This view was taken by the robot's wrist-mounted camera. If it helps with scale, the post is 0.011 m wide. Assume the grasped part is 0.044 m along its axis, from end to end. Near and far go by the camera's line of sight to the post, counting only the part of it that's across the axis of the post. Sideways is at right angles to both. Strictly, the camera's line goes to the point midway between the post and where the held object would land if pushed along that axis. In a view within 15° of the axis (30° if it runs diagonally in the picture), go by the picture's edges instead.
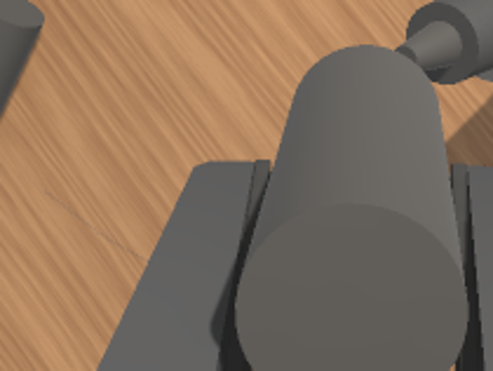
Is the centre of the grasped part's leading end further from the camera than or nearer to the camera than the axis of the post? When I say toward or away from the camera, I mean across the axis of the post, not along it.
Nearer

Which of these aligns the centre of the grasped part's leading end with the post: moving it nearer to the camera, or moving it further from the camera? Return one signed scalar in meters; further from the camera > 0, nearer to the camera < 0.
0.0013

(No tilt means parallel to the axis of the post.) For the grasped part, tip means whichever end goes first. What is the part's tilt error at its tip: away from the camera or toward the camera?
The tip is off by 30.1° away from the camera.

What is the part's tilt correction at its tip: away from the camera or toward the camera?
The tip needs 30.1° toward the camera.

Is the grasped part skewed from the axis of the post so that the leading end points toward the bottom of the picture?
No

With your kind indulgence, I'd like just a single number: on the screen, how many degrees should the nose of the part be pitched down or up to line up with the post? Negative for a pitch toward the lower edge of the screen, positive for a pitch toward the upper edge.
-14.0°
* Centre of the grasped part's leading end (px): [365, 116]
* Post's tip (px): [404, 60]
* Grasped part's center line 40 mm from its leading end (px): [353, 288]
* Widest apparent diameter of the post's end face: 30 px
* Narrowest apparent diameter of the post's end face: 24 px
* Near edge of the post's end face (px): [415, 55]
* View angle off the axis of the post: 35.6°
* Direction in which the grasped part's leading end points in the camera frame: [-0.02, -0.18, 0.98]
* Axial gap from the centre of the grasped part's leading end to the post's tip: 0.0121 m
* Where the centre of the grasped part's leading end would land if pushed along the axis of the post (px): [427, 86]
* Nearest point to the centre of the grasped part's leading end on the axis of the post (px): [341, 88]
